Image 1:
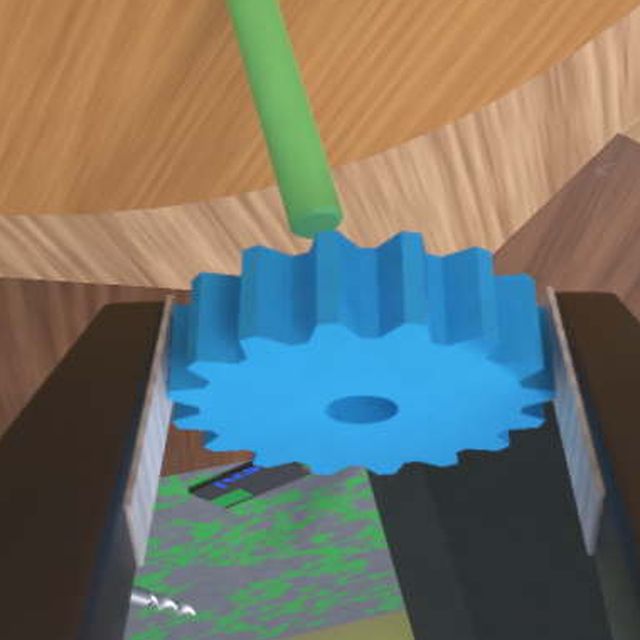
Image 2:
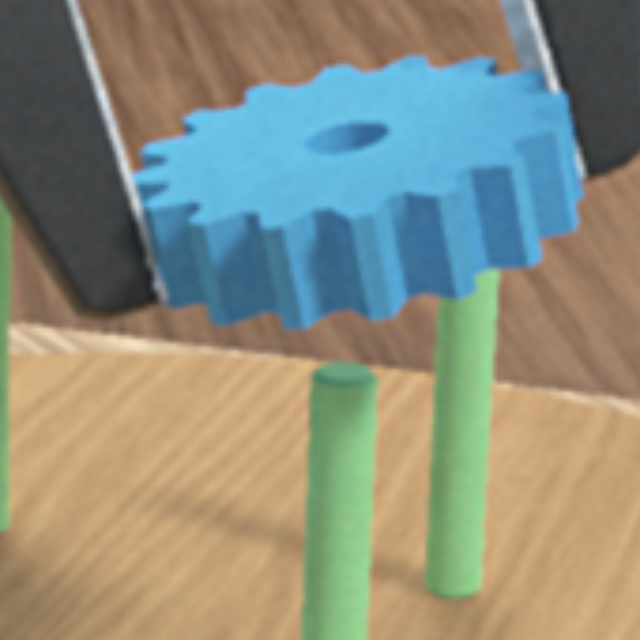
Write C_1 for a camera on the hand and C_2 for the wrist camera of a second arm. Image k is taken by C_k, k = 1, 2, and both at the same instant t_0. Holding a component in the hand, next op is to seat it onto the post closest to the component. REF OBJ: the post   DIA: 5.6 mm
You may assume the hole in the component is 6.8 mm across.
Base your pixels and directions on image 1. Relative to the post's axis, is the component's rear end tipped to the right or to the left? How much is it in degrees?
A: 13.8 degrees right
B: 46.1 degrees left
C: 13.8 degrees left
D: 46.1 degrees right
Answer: C
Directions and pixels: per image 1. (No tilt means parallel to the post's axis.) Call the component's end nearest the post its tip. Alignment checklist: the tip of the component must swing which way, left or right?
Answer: left
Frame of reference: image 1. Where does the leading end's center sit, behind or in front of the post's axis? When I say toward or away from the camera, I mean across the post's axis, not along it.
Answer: behind
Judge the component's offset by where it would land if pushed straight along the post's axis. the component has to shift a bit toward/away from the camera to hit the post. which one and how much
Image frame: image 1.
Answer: toward, 1.0 mm
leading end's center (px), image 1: [360, 327]
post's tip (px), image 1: [318, 226]
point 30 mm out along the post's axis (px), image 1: [400, 505]
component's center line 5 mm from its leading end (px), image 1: [361, 375]
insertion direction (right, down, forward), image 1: [-0.26, -0.84, 0.47]
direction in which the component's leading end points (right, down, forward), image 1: [-0.03, -0.88, 0.48]
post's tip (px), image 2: [344, 370]
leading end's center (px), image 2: [367, 236]
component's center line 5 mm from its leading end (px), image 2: [355, 179]
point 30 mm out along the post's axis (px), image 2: [358, 10]
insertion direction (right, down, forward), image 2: [-0.06, 0.91, 0.40]
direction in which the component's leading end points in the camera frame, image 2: [0.16, 0.86, 0.48]
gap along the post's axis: 11.7 mm
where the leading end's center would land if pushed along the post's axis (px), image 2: [361, 373]
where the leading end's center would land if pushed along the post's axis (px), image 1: [330, 228]
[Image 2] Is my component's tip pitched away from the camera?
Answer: Yes.
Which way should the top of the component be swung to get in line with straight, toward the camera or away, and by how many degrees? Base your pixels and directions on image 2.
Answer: Away from the camera, 4.9°
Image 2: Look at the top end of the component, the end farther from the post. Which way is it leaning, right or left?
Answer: Left
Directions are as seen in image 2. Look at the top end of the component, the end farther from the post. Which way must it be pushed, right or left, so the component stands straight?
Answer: Right
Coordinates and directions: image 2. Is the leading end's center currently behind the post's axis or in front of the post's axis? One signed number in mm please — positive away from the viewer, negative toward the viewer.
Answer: -0.5
